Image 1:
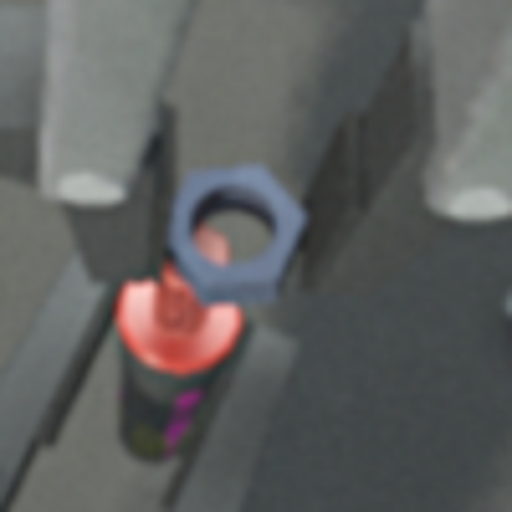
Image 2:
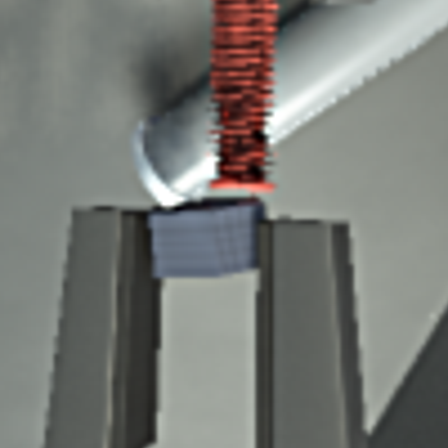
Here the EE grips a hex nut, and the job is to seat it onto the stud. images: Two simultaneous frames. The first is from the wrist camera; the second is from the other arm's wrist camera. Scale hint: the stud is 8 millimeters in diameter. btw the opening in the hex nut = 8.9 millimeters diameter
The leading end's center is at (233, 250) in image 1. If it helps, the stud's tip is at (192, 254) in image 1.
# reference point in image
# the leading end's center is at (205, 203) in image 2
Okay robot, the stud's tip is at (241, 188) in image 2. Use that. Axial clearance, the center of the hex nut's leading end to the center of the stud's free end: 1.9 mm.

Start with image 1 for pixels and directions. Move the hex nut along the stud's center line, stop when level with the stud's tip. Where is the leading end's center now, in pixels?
(231, 255)

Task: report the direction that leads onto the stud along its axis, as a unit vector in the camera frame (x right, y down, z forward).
[0.01, 0.34, 0.94]

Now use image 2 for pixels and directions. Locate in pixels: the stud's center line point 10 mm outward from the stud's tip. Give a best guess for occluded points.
(239, 283)

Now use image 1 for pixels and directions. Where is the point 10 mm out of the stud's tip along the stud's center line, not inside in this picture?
(199, 225)

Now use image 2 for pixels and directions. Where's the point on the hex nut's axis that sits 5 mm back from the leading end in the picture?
(210, 249)

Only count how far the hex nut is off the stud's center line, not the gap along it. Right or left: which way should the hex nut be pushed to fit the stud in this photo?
It should be pushed to the right.

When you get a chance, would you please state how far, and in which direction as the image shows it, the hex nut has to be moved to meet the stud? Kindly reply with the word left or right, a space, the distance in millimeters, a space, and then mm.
right 3.9 mm

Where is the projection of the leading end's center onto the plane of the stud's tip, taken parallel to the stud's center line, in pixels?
(205, 186)

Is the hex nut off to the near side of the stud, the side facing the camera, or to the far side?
far

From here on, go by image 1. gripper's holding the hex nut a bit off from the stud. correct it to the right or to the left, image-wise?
to the left

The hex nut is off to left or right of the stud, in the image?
Right
